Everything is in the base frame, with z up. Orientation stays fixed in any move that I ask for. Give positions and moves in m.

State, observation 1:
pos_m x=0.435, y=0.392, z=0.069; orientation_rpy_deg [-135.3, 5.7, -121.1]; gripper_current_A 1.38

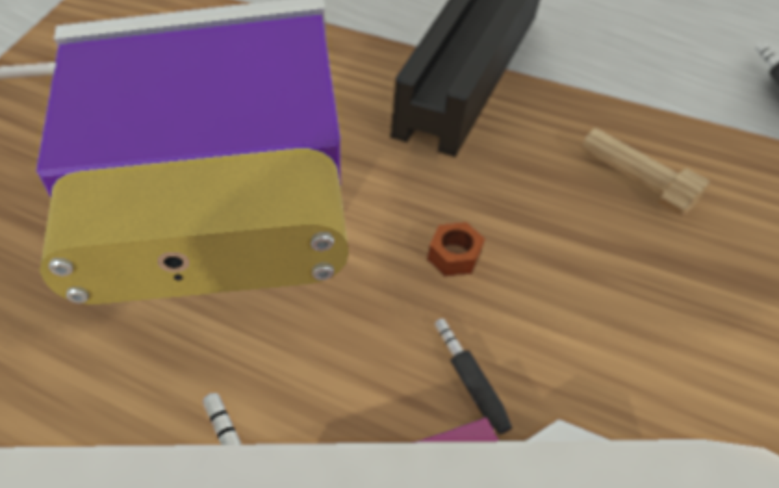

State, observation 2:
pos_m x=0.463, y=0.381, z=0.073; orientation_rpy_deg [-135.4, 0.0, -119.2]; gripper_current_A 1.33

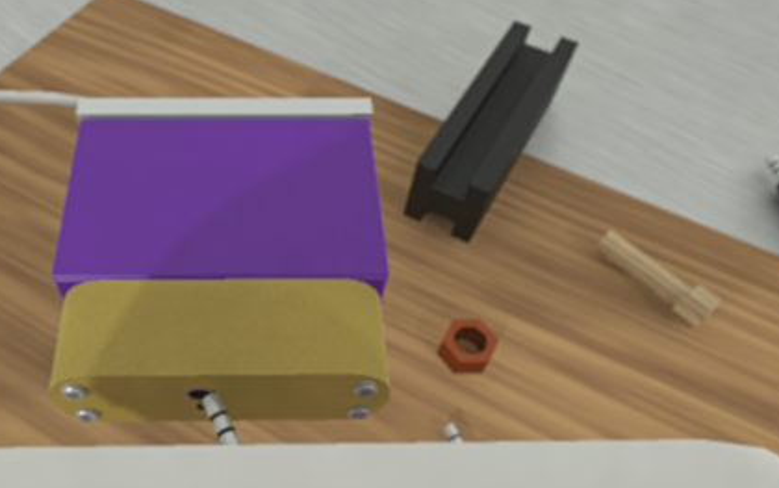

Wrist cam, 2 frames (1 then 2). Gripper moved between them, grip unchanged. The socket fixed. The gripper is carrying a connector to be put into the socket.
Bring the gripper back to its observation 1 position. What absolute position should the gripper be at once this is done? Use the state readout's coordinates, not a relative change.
x=0.435, y=0.392, z=0.069
